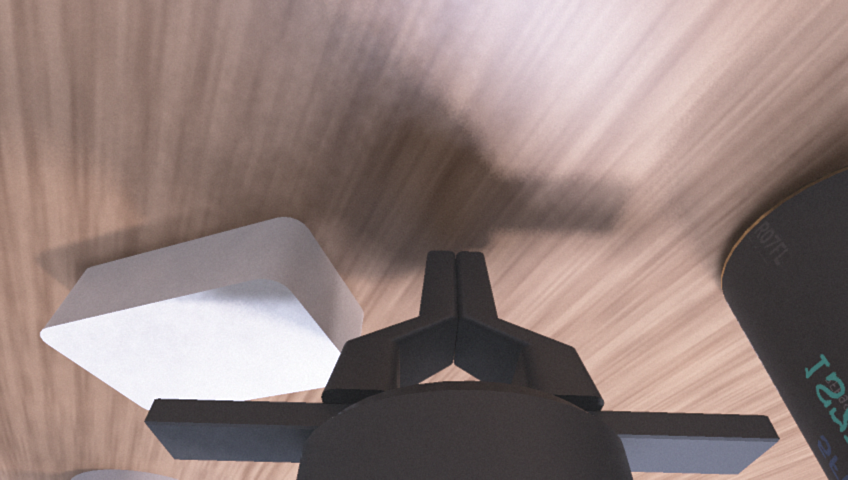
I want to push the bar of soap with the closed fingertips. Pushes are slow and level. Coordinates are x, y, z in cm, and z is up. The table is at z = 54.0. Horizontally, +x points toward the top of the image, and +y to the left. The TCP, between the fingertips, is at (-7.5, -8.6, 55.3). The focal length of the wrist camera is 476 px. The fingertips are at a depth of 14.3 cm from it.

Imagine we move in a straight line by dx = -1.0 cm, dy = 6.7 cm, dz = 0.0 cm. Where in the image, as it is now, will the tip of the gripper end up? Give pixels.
(239, 297)

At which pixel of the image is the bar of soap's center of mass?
(217, 325)

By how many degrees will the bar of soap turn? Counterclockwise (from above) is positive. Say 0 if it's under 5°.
8
